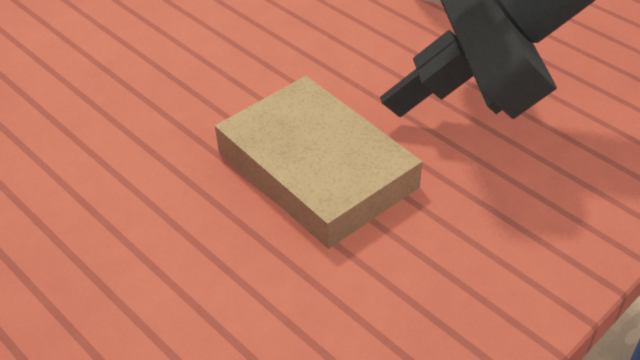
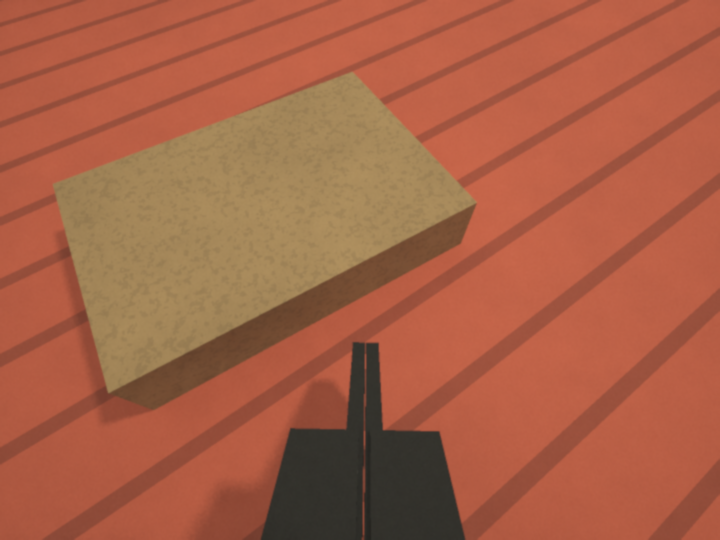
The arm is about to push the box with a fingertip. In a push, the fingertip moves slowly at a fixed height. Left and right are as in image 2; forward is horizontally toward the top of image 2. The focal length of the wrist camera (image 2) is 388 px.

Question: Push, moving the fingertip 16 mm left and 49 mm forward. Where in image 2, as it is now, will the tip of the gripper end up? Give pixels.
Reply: (320, 236)

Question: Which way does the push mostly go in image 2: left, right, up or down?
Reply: up

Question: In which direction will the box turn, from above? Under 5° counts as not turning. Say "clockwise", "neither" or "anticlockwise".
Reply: anticlockwise

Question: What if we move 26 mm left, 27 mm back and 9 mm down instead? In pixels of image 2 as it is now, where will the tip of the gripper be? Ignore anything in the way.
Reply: (272, 477)

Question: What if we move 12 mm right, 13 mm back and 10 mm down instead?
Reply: (405, 425)
